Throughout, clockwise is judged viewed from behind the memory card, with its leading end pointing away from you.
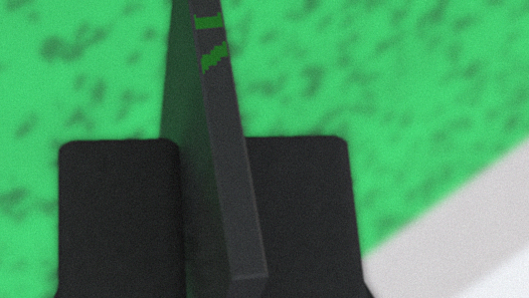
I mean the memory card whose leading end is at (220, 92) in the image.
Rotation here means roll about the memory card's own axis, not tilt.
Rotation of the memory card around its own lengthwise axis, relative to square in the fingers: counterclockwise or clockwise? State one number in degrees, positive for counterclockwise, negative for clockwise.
-5
